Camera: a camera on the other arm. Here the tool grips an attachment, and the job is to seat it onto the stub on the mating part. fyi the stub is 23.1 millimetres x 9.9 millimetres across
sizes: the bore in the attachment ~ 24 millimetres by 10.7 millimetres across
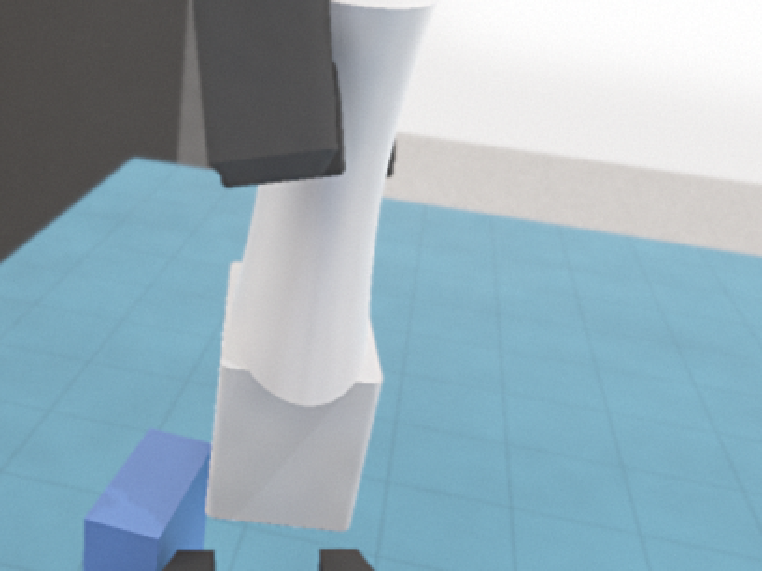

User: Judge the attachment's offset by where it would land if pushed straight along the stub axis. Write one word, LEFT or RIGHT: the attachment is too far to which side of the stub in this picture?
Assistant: RIGHT
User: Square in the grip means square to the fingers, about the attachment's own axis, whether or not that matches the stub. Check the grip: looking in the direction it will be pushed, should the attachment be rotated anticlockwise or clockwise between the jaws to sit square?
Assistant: It should be rotated clockwise between the jaws.
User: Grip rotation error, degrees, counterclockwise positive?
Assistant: +16.3°
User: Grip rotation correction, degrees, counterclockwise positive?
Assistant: -16.3°
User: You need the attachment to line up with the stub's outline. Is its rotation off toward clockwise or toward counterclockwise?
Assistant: It's off toward counterclockwise.
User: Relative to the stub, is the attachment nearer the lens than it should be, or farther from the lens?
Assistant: Farther
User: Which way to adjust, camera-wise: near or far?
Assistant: Near.
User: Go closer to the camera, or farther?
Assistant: Closer.
